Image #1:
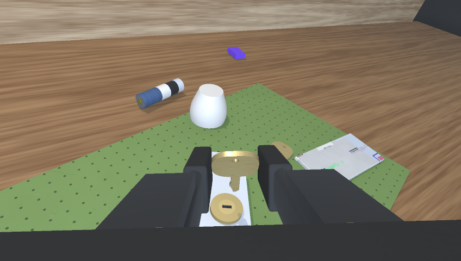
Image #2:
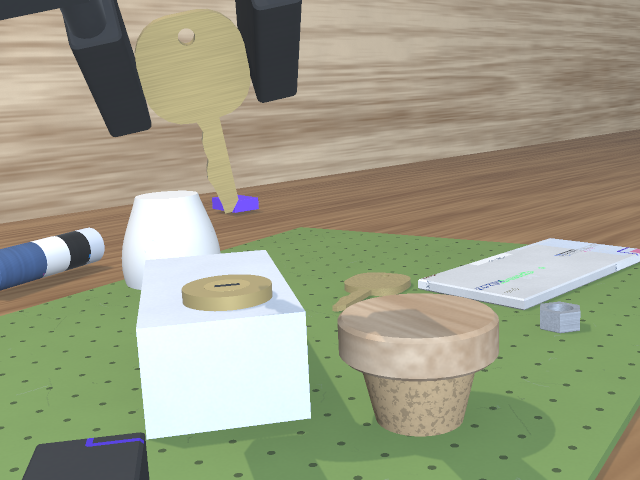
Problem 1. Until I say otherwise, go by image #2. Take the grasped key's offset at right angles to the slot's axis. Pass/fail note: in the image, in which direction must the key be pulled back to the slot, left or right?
Left
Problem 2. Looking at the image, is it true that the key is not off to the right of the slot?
No
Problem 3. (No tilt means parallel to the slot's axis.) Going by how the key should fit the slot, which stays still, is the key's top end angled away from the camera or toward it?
The top end is angled 18 degrees toward the camera.
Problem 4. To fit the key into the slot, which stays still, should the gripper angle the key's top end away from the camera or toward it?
Angle the top end 18 degrees away from the camera.
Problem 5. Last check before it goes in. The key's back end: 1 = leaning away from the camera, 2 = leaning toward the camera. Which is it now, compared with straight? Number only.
2
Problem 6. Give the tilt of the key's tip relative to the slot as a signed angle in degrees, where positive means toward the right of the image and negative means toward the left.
+9°
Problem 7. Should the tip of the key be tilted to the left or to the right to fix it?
The tip should be tilted to the left.
